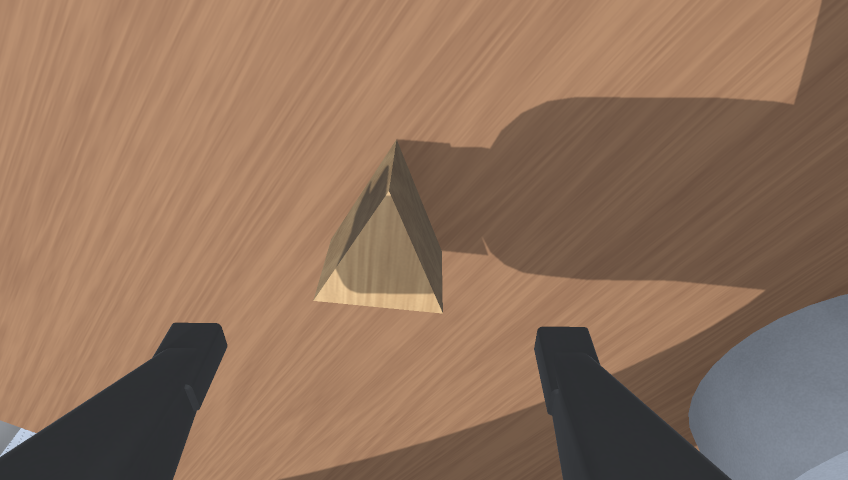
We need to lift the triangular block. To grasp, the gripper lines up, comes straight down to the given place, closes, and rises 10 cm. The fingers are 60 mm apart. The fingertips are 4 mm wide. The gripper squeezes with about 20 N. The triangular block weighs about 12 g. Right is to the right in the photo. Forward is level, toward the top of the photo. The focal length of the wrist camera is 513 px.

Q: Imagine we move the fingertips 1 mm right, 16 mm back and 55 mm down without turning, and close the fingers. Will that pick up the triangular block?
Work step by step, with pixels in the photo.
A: Open fingertips: (303, 240) and (503, 241)
Their height above the table: 9 mm
Way in: clear.
The fingers overlap it by 20 mm from their tips.
Width at the pads: 29 mm
Once gripped, the pads press on it about 25° from head-on.
Weight: about 12 g
Center of mass: (386, 240), 4 mm horizontally from the middle of where it's gripped
The pads can hold that.
Answer: Yes.

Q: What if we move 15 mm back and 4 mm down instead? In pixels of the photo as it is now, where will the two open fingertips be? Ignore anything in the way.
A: (246, 372) and (523, 375)

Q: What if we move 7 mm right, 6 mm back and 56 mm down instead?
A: (320, 210) and (526, 212)

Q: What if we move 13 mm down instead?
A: (245, 291) and (525, 293)
